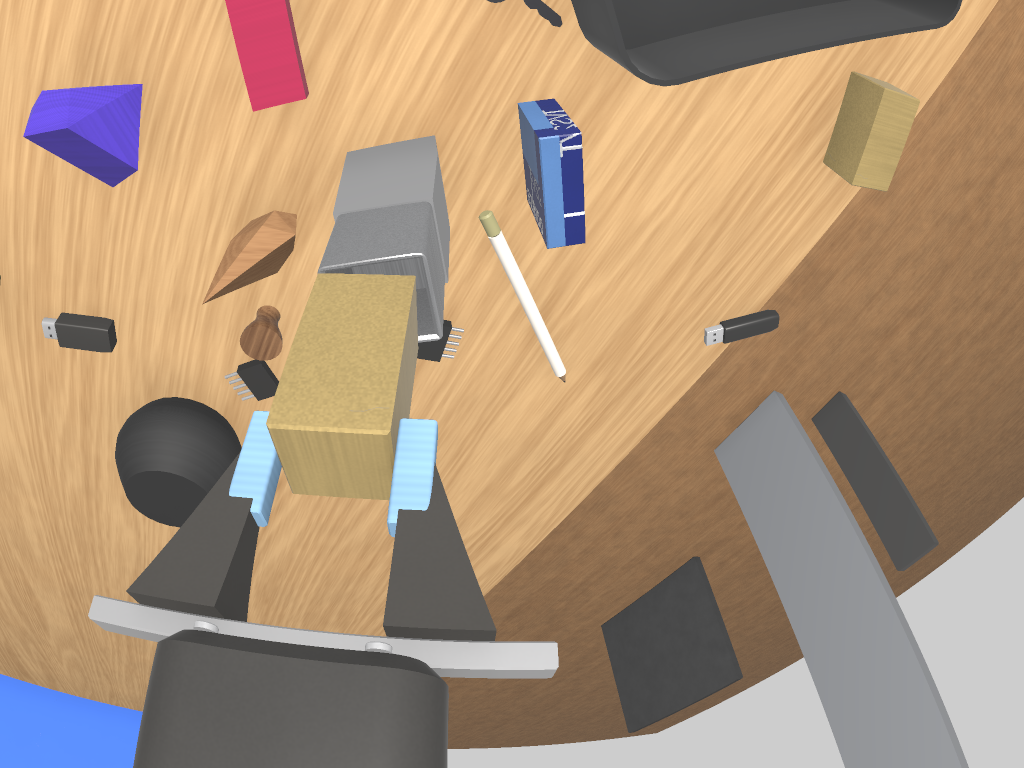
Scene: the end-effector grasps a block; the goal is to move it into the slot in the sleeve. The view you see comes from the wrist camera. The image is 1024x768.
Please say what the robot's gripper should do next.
Tilt the block's back end 3° toward the viewer, pivoting on its tip. Turn it 10° anticlockwise, as seen from its back end. Move the block 3 mm to the right and 7 mm away from the viewer. Then guide it straight in.

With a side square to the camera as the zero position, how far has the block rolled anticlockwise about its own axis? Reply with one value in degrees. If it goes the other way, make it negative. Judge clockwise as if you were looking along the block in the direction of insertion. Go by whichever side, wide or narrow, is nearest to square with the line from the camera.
15

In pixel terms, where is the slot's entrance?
[381, 305]

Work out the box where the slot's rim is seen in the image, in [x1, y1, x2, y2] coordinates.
[324, 259, 436, 346]

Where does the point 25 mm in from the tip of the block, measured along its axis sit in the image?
[356, 368]

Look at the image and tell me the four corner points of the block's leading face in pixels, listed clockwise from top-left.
[321, 273], [413, 276], [416, 345], [332, 342]

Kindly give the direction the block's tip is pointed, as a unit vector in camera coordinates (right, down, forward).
[-0.02, -0.73, 0.68]

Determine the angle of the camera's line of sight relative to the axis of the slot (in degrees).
37

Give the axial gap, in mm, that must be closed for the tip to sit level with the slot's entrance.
13 mm

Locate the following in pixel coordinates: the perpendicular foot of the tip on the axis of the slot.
[377, 330]

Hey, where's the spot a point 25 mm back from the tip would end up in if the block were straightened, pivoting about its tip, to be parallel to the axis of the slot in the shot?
[360, 365]

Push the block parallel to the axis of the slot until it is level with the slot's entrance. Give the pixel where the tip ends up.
[375, 286]

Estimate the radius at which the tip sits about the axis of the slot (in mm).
8

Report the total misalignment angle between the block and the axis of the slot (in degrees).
4
